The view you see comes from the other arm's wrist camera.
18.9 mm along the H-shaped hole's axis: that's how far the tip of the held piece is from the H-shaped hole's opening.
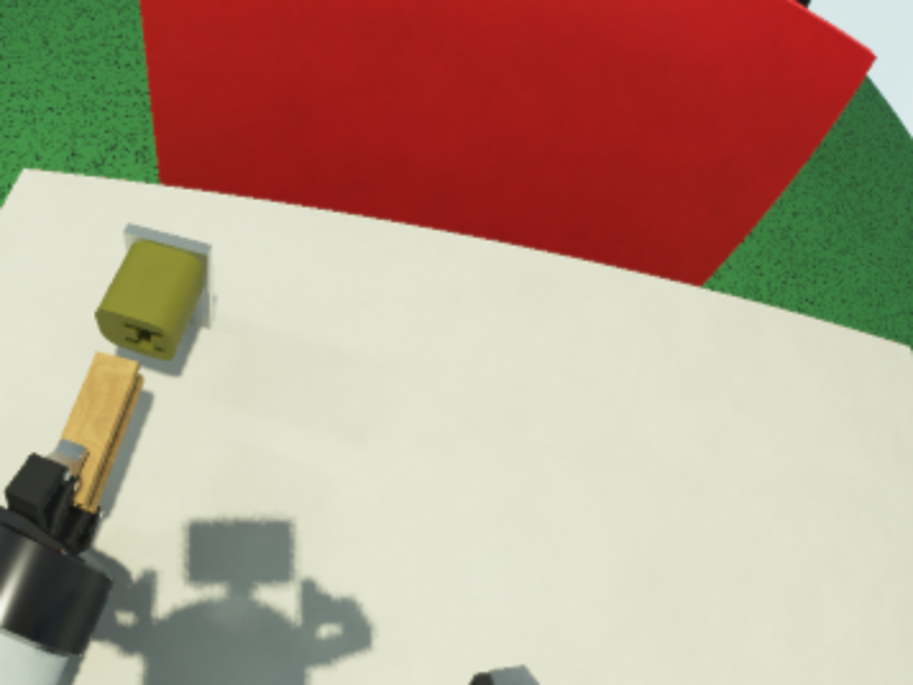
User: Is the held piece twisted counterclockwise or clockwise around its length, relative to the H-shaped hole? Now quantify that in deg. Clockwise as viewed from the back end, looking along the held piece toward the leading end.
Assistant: 1.4° counterclockwise

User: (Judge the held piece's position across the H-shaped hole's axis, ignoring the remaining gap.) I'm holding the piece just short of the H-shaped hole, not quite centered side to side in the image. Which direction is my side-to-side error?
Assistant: Leftward.

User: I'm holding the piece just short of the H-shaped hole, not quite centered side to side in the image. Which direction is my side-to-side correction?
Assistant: Rightward.

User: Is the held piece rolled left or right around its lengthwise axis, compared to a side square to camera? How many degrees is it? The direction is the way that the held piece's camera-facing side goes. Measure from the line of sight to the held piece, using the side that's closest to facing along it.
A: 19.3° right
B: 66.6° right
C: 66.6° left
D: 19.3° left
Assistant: D

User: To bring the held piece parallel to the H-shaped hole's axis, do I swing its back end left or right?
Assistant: Left
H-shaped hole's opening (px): (143,339)
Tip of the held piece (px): (121,365)
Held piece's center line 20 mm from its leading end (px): (107,400)
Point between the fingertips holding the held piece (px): (83,456)
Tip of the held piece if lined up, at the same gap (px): (129,369)
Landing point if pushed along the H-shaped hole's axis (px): (135,335)
